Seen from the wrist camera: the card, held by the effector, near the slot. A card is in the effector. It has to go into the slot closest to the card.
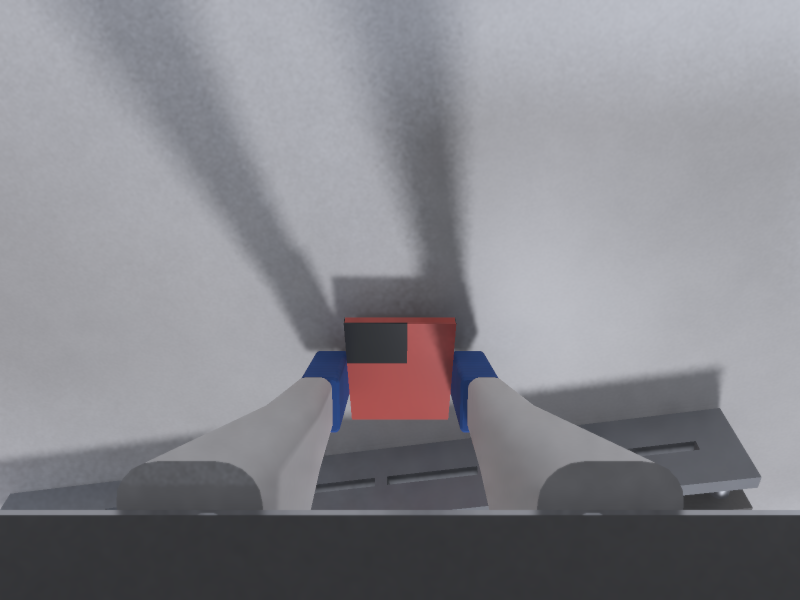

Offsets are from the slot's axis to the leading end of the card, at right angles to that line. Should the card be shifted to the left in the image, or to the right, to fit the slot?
It should be shifted to the right.
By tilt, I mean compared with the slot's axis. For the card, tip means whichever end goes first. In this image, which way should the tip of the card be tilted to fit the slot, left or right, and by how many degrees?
Right, 11 degrees
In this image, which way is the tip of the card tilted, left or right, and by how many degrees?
Left, 11 degrees
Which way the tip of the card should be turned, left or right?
It should be turned to the right.
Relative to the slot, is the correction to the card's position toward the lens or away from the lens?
Toward the lens
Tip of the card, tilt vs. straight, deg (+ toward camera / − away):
-3°
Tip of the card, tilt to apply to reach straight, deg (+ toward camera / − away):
3°
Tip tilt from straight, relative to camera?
3° away from the camera.
